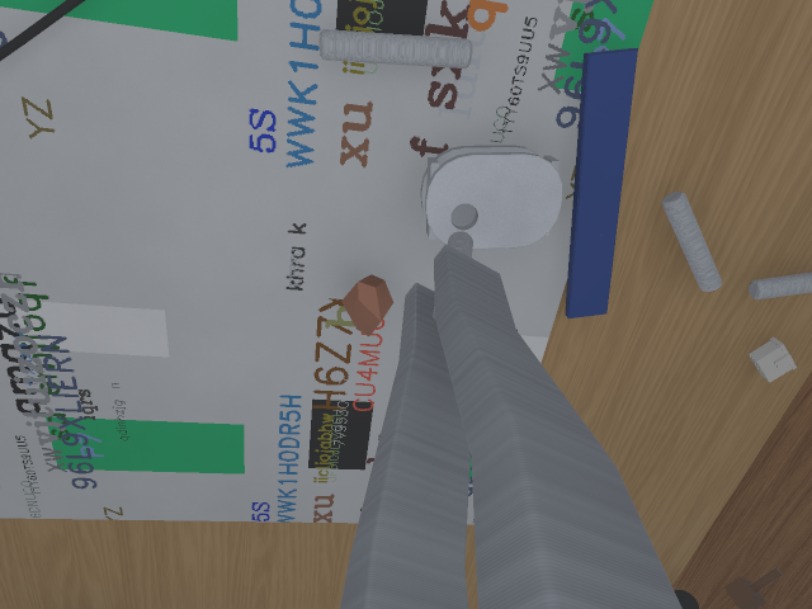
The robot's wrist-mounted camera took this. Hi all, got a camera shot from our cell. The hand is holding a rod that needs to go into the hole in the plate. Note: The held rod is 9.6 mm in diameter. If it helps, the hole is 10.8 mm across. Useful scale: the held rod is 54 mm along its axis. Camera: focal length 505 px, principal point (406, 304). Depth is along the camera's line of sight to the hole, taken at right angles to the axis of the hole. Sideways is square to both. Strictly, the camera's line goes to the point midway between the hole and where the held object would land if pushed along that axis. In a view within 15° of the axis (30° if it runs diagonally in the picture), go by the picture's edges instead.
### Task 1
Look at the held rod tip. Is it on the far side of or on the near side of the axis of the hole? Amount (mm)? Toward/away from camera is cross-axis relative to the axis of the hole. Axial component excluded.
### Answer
4.4 mm to the far side
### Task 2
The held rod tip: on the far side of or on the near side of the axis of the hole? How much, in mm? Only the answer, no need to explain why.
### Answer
4.4 mm to the far side
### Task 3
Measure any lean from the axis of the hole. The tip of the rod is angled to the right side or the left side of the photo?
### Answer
It is angled to the right side.
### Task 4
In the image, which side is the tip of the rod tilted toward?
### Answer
Right
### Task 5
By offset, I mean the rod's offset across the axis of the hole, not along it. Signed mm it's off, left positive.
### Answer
5.8 mm
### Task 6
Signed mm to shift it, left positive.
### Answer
-5.8 mm
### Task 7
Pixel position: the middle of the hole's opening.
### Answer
(464, 216)
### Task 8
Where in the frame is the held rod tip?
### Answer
(460, 241)
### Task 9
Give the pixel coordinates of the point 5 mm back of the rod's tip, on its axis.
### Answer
(459, 247)
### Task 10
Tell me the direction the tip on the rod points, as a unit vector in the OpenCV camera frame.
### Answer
[0.16, -0.52, 0.84]
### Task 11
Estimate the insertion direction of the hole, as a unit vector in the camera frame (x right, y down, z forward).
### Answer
[-0.09, -0.47, 0.88]
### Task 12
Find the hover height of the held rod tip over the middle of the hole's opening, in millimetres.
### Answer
8.9
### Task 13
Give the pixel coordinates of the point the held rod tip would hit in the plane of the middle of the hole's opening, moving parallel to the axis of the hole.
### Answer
(456, 233)
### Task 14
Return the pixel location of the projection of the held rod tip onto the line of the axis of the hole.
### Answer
(469, 224)
